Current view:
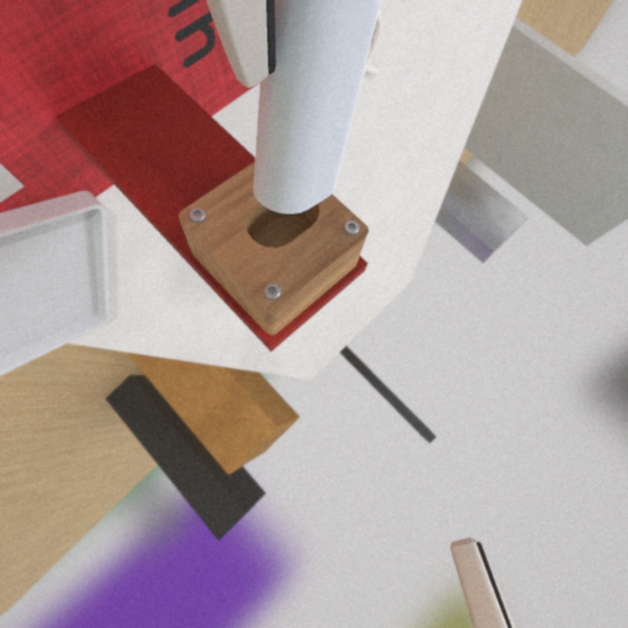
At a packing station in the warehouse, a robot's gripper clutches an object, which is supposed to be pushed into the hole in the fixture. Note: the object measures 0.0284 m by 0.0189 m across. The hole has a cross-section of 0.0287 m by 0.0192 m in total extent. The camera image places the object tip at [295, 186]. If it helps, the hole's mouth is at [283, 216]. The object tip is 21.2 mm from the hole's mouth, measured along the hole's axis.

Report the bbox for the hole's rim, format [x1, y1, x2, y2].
[245, 187, 319, 247]
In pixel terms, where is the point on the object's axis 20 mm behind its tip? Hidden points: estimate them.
[305, 125]
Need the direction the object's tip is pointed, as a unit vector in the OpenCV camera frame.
[-0.17, 0.59, 0.79]
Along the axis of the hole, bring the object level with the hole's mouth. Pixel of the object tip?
[292, 225]
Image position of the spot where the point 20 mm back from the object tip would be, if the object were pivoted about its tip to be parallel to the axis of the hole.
[298, 138]
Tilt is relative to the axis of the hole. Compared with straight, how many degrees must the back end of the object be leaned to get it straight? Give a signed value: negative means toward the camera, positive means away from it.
-15°
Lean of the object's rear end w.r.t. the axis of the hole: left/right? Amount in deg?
right, 5°
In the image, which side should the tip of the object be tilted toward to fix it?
Right
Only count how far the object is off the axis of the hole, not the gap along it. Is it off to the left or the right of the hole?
right
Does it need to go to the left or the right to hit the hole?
left
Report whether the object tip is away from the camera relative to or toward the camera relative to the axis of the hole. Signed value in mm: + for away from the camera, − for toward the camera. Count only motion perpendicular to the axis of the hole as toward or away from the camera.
-3.4
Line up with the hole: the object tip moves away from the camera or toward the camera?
away
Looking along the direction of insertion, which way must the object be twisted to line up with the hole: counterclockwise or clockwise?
clockwise
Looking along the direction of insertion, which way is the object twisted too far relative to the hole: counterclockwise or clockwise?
counterclockwise
